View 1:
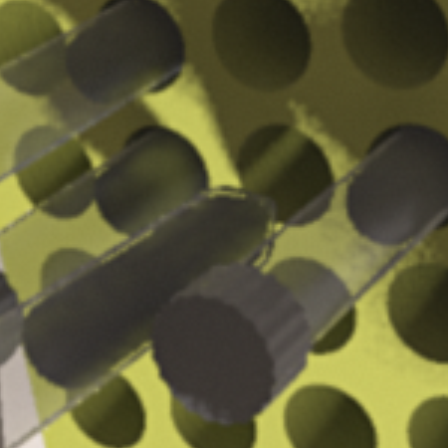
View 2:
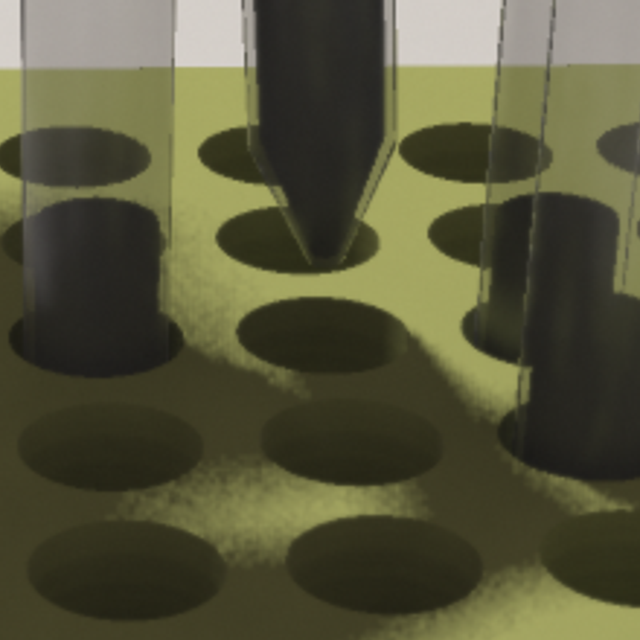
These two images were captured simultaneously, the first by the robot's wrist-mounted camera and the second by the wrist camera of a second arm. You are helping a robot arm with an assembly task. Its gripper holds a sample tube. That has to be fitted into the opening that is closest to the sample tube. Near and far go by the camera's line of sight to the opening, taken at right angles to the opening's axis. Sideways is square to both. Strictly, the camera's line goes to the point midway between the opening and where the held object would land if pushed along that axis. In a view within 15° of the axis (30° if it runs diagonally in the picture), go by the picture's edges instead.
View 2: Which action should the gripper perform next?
Swing the sample tube's back end 4 degrees to the right and 6 degrees away from the viewer, pivoting on its tip. Shift the sample tube 0.23 cm toward the viewer. Then guide it straight in.

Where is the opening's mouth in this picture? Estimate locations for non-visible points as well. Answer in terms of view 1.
[284, 175]

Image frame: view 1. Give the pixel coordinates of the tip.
[266, 207]

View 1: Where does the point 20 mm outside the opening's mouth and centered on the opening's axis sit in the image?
[211, 232]

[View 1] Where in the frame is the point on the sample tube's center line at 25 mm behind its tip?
[180, 265]

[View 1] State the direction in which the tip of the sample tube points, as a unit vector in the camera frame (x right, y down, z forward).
[0.50, -0.26, 0.83]

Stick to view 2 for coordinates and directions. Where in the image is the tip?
[325, 258]

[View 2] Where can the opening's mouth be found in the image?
[323, 334]

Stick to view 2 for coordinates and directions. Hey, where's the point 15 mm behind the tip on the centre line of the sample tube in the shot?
[321, 96]

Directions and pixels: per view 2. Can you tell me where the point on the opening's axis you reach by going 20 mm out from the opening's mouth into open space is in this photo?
[334, 109]

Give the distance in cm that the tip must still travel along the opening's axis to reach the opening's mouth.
0.59 cm

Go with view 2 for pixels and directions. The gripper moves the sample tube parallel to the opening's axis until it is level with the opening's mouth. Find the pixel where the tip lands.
[322, 322]

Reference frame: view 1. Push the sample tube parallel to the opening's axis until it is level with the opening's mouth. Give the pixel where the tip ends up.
[286, 191]

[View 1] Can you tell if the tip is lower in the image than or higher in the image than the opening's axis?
lower
